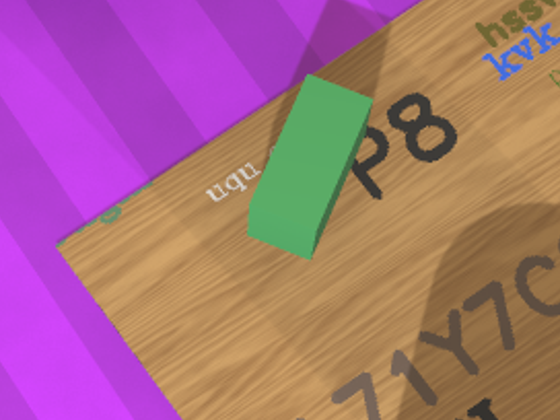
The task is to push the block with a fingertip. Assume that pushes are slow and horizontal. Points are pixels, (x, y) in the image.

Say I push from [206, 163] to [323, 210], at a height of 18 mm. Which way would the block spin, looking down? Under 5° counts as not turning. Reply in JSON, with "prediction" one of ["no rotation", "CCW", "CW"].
{"prediction": "CCW"}

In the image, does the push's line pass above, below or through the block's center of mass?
Below it

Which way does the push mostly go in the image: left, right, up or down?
right
